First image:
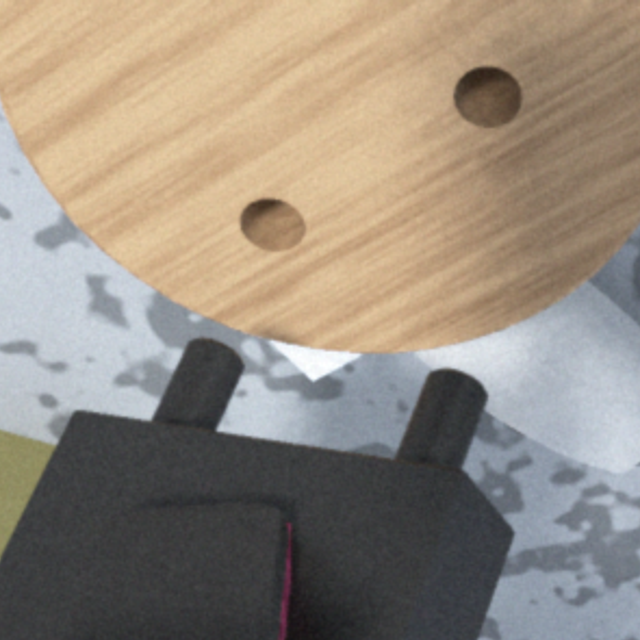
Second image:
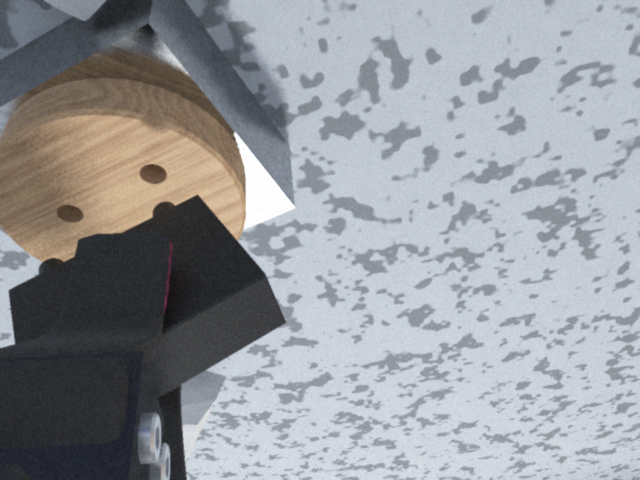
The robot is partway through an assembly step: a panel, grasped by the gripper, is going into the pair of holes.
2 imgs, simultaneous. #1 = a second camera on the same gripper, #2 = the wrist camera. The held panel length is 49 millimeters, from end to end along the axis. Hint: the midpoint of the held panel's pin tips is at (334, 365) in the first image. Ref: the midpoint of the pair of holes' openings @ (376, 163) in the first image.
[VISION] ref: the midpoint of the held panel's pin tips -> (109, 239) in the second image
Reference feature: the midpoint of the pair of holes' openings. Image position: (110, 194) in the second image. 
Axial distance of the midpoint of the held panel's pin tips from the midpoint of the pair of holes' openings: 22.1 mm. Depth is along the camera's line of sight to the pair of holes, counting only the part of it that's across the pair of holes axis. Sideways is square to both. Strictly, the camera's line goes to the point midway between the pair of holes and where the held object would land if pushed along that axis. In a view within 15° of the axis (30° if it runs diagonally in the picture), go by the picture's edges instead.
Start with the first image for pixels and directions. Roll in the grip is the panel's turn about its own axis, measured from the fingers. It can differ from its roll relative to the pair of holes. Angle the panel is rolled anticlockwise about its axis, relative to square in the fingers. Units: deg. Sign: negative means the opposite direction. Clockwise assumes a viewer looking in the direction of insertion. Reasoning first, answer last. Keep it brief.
Across its leading end, its midline runs from (195, 347) to (487, 385)
Square in the fingers, that would run from (180, 330) to (497, 402)
So it's rolled about 11° anticlockwise
=> 11
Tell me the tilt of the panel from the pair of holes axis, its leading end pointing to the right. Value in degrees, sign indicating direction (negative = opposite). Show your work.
Leading end at (334, 365)
10 mm back along its center line: (294, 459)
If it were straight, that would be at (328, 440)
The difference has a component of 33.4 px to the left
At about 11.46 px/mm, that's 33.4 / 11.46 = 2.9 mm
Its rear end leans asin(2.9 / 10) = 17° that way, so its leading end points to the right
=> 17
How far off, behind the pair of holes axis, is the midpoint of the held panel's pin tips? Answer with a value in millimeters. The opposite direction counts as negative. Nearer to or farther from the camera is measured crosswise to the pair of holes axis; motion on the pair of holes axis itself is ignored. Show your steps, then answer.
The first image: leading end at (334, 365), pair of holes at (376, 163)
The second image: leading end at (109, 239), pair of holes at (110, 194)
Let g be the gap along the axis, d the offset away from the first image's camera, and s the offset to the right in the first image
s ≈ -2.6 mm
In the first image it looks 18.6 mm out along the axis: 0.55 g + 0.84 d + 0.01 s = 18.6
In the second image it looks 10.0 mm out along the axis: 0.71 g - 0.7 d + 0.08 s = 10.0
Solving: g = 22.0 mm, d = 7.8 mm
=> 7.8
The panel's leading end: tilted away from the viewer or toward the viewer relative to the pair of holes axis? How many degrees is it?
Toward, 25°
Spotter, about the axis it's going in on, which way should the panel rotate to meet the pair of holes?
Counterclockwise
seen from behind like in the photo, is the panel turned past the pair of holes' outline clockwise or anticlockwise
clockwise
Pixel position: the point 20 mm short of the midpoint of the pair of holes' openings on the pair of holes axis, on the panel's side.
(369, 288)
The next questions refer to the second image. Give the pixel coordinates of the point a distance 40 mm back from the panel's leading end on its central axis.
(153, 335)
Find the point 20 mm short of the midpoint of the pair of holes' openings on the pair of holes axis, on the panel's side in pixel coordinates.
(98, 253)
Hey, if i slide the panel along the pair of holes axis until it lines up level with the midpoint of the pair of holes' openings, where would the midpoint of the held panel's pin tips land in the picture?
(122, 173)
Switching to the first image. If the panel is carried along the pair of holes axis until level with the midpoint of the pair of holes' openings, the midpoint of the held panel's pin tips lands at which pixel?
(346, 224)
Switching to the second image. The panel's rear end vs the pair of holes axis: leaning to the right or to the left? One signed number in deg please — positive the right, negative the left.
14
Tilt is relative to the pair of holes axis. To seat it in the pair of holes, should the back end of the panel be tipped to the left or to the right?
left
